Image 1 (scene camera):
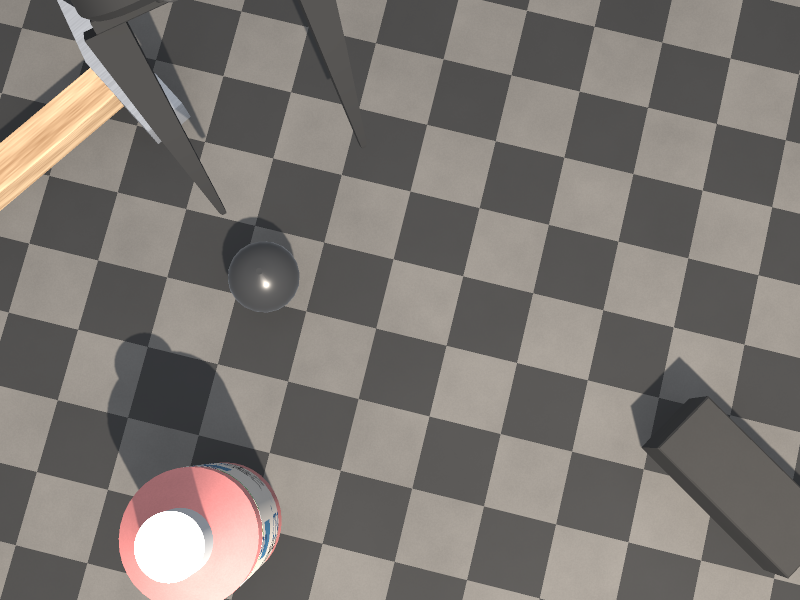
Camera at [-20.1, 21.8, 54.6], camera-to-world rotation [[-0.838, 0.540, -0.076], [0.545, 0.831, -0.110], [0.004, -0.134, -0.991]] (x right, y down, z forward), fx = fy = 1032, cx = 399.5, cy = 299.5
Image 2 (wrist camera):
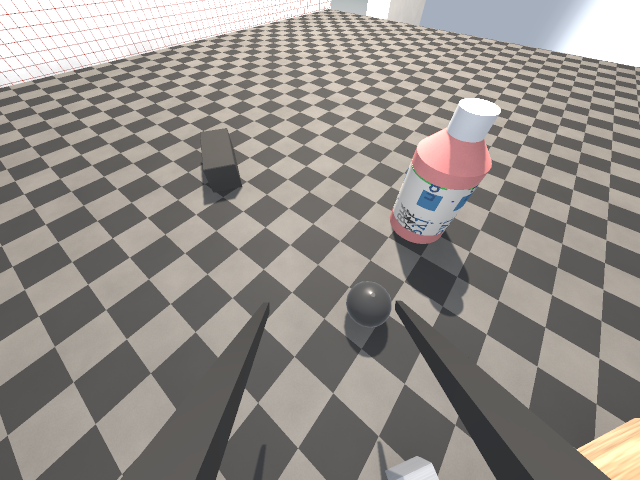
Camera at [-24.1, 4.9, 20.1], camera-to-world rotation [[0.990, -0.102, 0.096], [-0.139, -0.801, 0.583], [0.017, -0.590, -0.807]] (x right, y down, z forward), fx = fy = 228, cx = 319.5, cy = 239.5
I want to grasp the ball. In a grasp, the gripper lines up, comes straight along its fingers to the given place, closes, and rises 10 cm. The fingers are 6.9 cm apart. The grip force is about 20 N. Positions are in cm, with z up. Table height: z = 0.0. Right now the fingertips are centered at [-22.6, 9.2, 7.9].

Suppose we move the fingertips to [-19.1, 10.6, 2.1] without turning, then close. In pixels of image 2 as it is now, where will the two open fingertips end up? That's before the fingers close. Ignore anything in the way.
[325, 309] and [410, 307]

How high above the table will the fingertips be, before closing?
2.1 cm

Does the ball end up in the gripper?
Yes
